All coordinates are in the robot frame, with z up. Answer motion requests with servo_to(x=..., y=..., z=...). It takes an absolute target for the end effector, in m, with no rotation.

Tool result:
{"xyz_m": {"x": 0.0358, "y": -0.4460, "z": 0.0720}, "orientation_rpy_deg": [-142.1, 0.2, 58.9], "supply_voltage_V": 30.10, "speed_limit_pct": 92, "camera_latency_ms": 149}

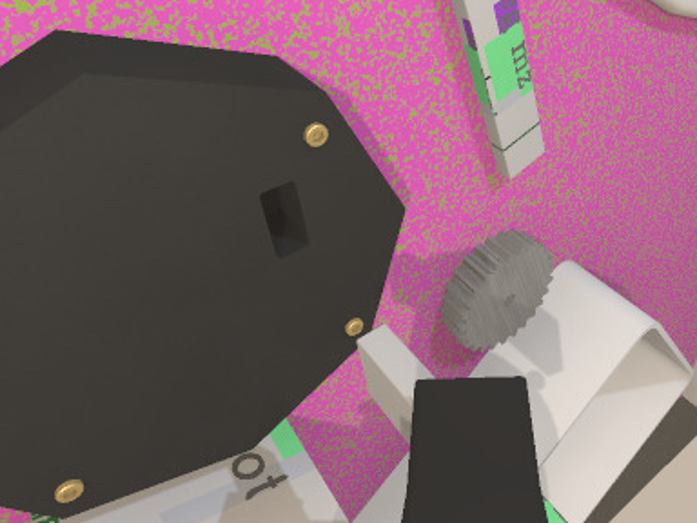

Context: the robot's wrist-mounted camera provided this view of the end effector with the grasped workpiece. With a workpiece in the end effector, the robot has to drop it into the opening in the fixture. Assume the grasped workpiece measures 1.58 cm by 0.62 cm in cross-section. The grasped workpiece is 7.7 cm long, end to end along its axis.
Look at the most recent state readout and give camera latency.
149 ms

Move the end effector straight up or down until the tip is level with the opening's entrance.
servo_to(x=0.0358, y=-0.4460, z=0.0455)
